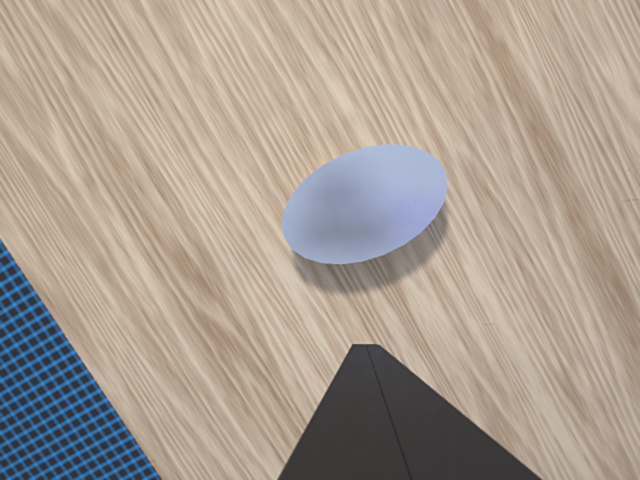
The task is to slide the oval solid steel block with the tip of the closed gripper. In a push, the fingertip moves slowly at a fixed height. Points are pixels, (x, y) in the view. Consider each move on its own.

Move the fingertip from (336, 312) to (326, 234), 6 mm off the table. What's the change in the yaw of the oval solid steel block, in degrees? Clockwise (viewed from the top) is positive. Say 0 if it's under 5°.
14

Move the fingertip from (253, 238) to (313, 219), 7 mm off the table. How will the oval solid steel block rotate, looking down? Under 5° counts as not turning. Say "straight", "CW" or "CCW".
straight

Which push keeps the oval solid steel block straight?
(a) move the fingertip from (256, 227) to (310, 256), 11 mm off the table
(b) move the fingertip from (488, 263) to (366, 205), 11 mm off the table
(b)

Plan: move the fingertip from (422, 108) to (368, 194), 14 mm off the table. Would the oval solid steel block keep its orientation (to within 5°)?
Yes.
